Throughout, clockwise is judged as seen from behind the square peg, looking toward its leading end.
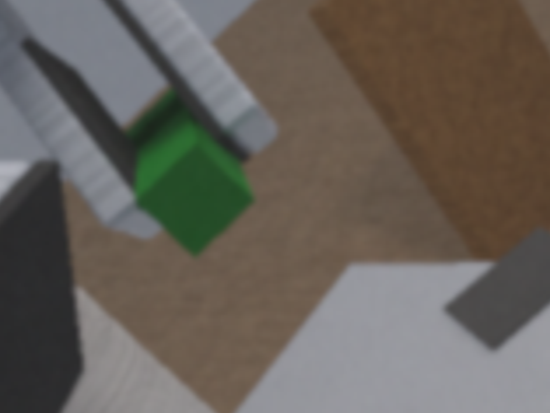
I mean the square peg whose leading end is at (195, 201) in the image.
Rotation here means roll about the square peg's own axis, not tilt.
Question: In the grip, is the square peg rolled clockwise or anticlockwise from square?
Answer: Clockwise
